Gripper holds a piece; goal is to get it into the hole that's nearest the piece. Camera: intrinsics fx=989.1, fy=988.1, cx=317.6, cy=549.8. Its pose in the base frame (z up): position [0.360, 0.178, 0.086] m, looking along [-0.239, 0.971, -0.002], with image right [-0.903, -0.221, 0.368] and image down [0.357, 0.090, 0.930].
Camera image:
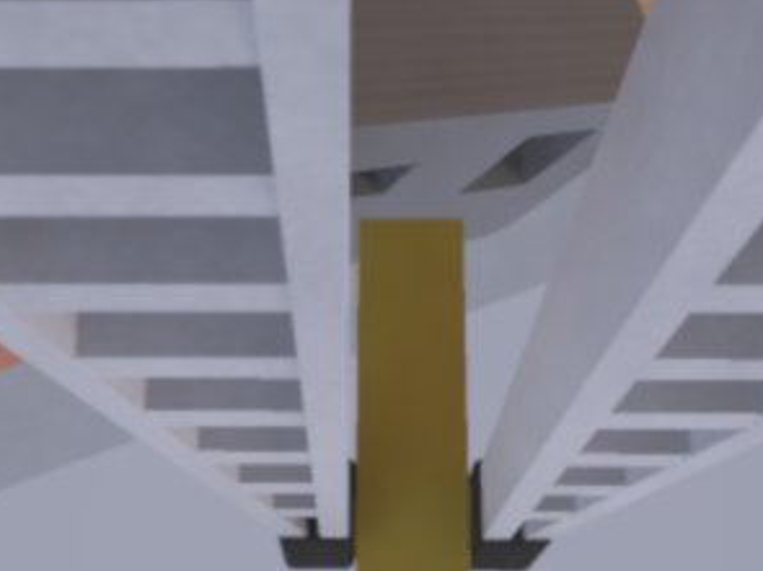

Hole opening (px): x=359, y=185
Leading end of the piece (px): x=409, y=229
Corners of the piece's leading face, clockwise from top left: x=361, y=217, x=459, y=217, x=454, y=241, x=361, y=241
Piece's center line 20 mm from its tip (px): x=409, y=366
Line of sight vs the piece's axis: 59°
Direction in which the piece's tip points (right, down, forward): [0.02, -0.97, 0.23]
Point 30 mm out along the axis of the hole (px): x=436, y=380
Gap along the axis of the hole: 10.4 mm
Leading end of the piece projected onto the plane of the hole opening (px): x=380, y=158
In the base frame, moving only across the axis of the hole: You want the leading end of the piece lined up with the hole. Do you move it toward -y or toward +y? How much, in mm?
7.6 mm +y
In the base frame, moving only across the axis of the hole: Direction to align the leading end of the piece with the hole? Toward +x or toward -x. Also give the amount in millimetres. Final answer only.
1.0 mm +x
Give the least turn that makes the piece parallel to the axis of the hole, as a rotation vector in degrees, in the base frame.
[-8, -25, 0]
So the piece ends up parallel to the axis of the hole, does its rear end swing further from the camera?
Yes
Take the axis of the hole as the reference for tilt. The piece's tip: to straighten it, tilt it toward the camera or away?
Toward, by 18°.
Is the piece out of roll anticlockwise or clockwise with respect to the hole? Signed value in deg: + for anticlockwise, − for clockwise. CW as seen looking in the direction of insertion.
+32
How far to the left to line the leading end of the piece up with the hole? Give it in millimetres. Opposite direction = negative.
+4.1
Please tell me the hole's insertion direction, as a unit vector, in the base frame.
[0.00, 0.00, -1.00]
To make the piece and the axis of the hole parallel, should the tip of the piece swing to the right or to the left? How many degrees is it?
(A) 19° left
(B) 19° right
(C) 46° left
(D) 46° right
A
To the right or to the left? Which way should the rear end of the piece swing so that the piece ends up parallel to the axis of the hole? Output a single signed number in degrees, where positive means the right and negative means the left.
+19
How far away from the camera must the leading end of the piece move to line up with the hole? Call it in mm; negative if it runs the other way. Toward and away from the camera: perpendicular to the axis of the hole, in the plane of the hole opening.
+6.5
